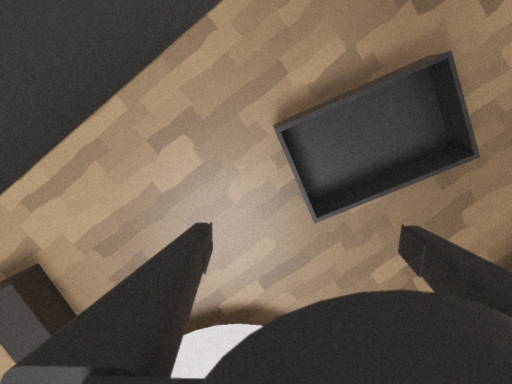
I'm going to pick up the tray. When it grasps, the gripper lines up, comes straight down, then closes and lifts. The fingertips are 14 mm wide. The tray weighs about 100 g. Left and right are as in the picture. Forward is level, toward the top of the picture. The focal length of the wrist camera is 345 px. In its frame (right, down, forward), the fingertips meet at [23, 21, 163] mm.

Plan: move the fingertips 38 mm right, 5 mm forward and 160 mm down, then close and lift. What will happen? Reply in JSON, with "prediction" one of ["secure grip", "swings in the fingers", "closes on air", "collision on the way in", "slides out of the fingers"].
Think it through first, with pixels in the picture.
Open fingertips: [277, 161] and [374, 162]
Their height above the table: 24 mm
Way in: clear.
The fingers overlap it by 17 mm from their tips.
Width at the pads: 10 mm
Once gripped, the pads press on it head-on.
Weight: about 100 g
Center of mass: [368, 139], 75 mm horizontally from the middle of where it's gripped
The pads can hold that.
Answer: {"prediction": "secure grip"}

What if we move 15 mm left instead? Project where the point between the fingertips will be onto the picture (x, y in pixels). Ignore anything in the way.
[273, 237]

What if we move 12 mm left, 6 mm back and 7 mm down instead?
[279, 242]

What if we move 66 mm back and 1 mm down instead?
[300, 352]

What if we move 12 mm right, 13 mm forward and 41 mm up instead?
[357, 248]

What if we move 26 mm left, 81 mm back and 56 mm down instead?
[253, 311]

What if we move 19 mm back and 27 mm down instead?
[298, 248]

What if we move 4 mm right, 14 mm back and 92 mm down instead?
[294, 204]
